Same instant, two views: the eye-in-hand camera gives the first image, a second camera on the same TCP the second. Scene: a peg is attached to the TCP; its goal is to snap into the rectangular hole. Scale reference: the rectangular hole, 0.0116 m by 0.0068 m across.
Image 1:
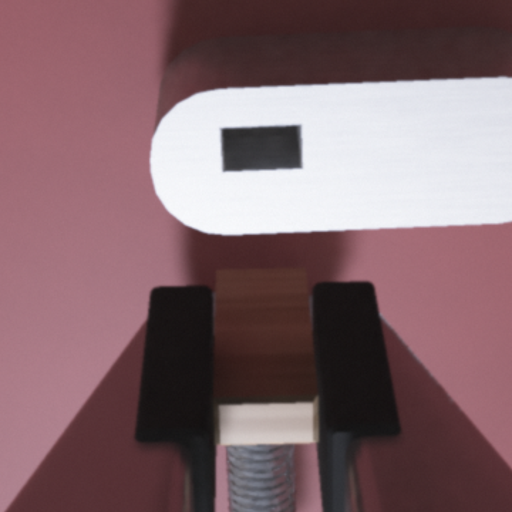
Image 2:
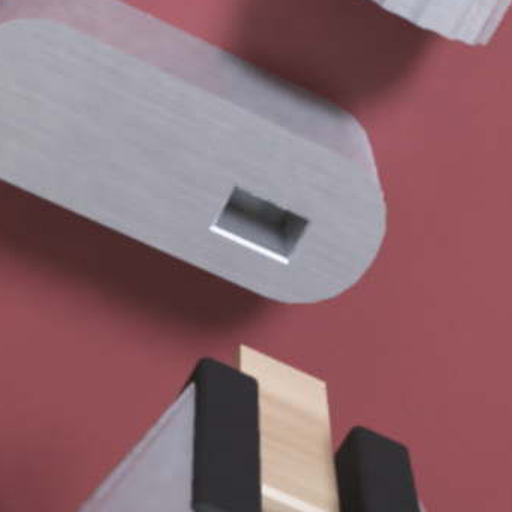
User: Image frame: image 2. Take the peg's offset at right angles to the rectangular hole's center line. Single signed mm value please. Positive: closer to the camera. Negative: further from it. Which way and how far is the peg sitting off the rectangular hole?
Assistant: -1
